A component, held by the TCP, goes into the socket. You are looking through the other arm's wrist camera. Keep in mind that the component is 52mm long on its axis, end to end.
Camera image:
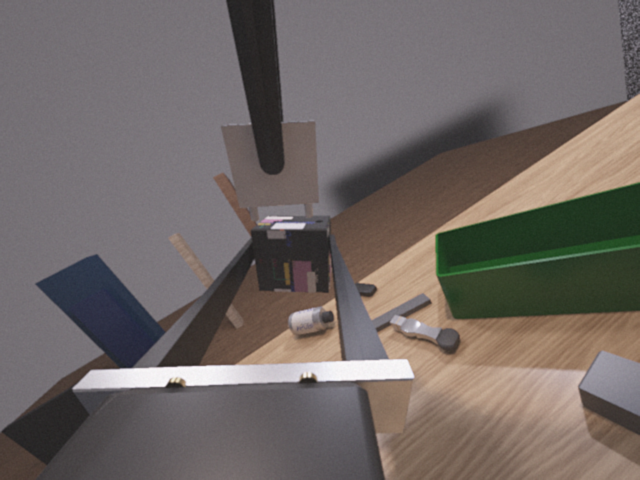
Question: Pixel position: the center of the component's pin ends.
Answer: [282, 218]
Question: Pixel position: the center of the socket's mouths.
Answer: [297, 221]
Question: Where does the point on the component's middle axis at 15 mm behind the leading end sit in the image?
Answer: [279, 194]
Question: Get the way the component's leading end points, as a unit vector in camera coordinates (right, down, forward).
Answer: [0.04, 0.87, 0.49]
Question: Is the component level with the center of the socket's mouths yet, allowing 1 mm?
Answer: no
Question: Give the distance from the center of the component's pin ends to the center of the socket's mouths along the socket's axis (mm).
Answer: 10 mm
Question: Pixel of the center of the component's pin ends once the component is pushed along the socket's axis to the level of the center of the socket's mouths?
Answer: [284, 234]
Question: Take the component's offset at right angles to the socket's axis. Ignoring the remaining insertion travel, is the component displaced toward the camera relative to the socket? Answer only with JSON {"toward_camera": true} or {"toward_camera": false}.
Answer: {"toward_camera": true}
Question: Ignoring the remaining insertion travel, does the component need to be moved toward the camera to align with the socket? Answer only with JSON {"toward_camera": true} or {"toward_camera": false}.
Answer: {"toward_camera": false}
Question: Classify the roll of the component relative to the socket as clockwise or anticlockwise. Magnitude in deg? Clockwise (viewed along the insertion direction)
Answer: anticlockwise, 10 deg
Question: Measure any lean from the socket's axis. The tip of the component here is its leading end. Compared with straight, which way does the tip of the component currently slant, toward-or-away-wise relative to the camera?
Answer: Away from the camera
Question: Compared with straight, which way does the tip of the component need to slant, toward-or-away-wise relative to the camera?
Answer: Toward the camera
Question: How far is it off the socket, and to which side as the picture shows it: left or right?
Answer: 10 mm to the left
